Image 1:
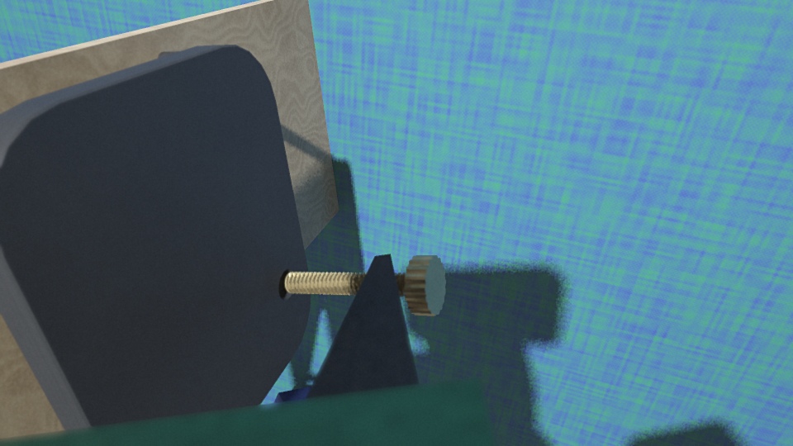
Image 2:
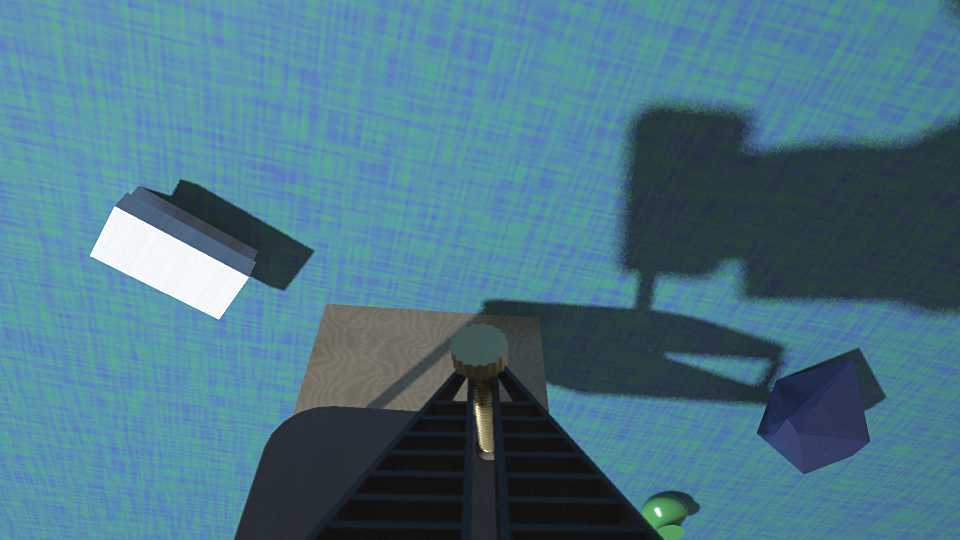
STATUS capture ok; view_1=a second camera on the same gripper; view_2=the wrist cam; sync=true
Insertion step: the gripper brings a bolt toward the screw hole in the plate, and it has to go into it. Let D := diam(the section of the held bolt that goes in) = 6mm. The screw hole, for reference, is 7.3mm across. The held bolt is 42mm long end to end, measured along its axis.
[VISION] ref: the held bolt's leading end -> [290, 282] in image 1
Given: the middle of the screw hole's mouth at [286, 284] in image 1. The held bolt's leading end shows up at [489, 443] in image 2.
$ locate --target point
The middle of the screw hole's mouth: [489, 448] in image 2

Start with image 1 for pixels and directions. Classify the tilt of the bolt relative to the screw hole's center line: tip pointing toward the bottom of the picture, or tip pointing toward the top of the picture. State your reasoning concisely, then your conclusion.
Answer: Tip at [290, 282]
30 mm back along its center line: [390, 284]
If it were straight, that would be at [395, 296]
The difference has a component of 10.9 px toward the top of the picture
At about 4.02 px/mm, that's 10.9 / 4.02 = 2.7 mm
Its back end leans asin(2.7 / 30) = 5° that way, so its tip points toward the bottom of the picture
Final answer: Down
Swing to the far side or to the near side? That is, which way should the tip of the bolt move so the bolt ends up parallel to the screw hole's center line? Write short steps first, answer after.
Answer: Tip at [290, 282]
30 mm back along its center line: [390, 284]
If it were straight, that would be at [395, 296]
The difference has a component of 4.8 px to the near side
At about 1.19 px/mm, that's 4.8 / 1.19 = 4.0 mm
Its back end leans asin(4.0 / 30) = 8° that way, so its tip points to the far side
Final answer: Near side
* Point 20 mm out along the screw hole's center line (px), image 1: [355, 293]
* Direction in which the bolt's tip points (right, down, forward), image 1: [-0.90, 0.03, 0.43]
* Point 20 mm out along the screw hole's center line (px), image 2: [496, 402]
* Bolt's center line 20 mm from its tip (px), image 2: [484, 400]
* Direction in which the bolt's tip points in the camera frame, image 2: [0.08, 0.76, 0.64]
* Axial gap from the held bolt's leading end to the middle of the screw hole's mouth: 0.6 mm
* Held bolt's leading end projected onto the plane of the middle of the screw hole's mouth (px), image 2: [489, 445]
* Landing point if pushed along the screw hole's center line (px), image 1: [288, 282]
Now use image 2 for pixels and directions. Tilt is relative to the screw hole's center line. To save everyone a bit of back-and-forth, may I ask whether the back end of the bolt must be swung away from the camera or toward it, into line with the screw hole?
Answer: Away
